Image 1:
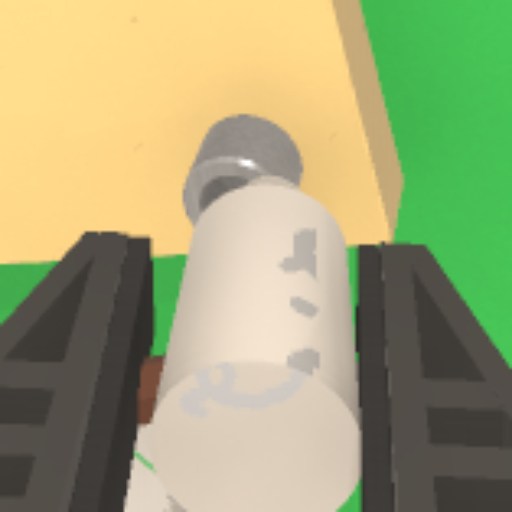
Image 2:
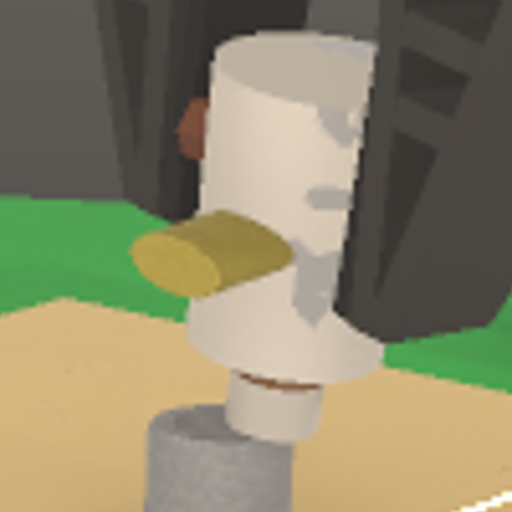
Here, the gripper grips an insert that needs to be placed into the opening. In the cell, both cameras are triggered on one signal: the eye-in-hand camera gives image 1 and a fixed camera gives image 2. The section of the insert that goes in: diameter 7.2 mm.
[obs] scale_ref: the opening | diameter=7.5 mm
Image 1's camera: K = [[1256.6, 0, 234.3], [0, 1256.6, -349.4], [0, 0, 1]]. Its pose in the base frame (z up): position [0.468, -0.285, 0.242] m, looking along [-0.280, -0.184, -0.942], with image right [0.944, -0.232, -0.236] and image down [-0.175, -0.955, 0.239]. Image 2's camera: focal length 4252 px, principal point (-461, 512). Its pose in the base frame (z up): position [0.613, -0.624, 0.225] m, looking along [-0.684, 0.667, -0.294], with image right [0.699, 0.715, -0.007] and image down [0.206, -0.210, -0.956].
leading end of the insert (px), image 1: (271, 205)
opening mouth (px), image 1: (234, 207)
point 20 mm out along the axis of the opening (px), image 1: (180, 356)
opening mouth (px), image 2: (221, 423)
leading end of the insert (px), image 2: (270, 423)
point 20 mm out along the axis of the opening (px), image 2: (231, 171)
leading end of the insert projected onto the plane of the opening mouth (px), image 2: (270, 432)
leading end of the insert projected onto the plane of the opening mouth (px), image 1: (272, 200)
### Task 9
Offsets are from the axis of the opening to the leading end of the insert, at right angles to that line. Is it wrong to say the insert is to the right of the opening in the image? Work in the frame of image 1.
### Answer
No
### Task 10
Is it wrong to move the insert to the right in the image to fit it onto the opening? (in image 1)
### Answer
Yes
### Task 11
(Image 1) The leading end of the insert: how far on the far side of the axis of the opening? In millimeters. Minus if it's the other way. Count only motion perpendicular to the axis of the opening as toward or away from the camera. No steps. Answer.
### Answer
-3
